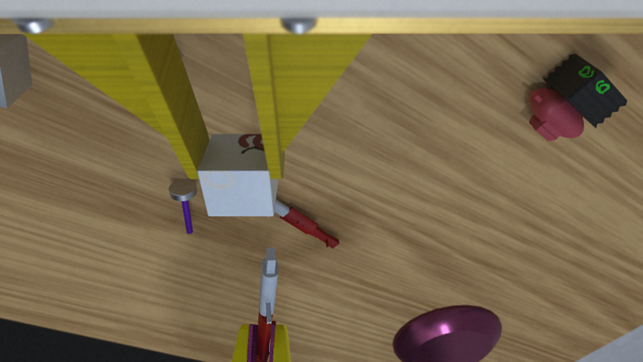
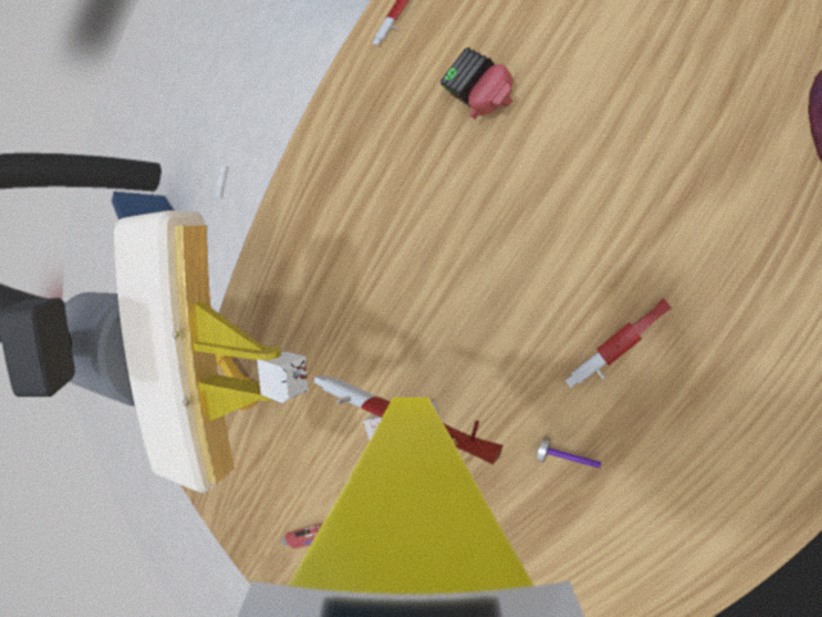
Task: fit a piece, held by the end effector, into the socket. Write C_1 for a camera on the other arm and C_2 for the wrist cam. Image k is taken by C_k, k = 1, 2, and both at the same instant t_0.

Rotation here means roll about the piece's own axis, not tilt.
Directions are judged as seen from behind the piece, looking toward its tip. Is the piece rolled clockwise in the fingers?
Yes
